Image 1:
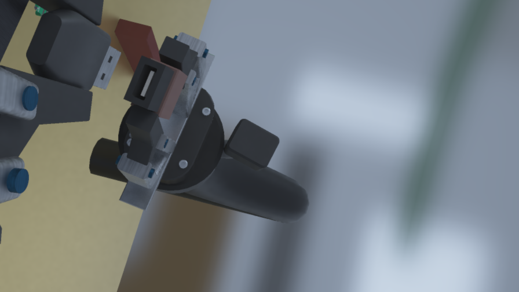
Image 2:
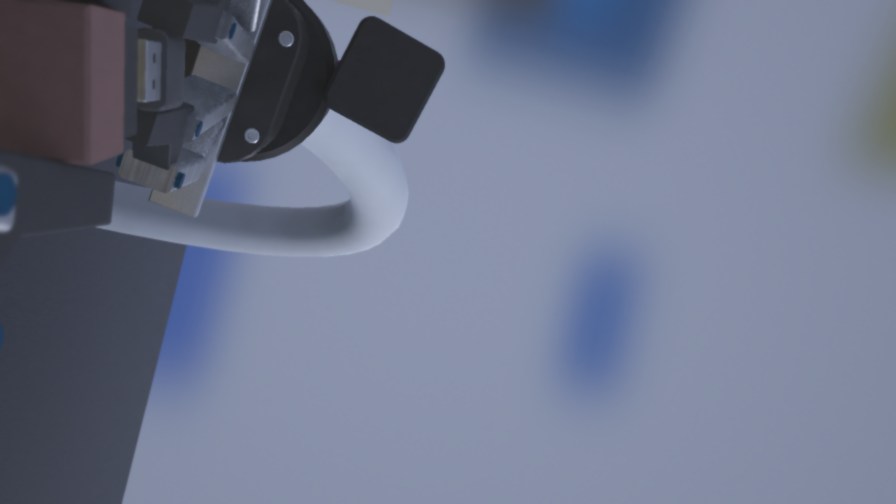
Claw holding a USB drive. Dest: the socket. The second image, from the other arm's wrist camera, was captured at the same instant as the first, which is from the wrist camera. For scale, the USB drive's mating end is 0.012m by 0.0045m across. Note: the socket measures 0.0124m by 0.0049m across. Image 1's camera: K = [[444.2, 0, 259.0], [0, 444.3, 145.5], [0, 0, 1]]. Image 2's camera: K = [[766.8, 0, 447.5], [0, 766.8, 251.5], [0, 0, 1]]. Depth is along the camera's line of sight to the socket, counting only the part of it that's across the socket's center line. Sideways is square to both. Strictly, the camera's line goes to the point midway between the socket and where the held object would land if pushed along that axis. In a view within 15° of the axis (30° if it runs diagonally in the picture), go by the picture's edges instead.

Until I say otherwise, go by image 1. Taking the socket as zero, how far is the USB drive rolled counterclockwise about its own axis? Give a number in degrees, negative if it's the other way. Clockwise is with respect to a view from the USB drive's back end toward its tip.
0

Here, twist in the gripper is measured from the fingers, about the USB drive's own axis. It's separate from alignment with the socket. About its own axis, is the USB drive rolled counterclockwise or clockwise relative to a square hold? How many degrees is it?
16° clockwise

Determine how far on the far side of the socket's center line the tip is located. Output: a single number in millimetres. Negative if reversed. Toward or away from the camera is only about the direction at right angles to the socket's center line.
3

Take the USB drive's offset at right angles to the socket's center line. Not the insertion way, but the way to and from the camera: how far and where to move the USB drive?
3 mm closer to the camera

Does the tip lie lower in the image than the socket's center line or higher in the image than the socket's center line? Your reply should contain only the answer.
lower

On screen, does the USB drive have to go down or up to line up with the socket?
Up

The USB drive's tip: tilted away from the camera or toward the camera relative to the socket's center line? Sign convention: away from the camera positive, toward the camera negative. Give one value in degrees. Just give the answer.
0
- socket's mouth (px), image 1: [144, 82]
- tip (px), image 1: [107, 68]
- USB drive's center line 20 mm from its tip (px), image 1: [76, 54]
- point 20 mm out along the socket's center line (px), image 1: [125, 72]
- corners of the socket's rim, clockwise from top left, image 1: [145, 63], [157, 68], [144, 100], [131, 95]
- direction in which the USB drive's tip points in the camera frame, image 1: [0.04, 0.01, 1.00]
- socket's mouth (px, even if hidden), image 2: [106, 78]
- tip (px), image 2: [135, 70]
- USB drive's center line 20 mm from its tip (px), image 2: [158, 70]
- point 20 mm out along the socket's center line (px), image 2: [138, 77]
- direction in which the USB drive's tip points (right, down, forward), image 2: [0.13, 0.23, -0.97]
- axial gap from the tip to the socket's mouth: 28 mm
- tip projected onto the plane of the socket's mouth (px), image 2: [89, 70]
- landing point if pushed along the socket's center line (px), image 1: [136, 82]

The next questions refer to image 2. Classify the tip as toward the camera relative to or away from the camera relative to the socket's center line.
away

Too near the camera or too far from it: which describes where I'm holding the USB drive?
Too far from it.
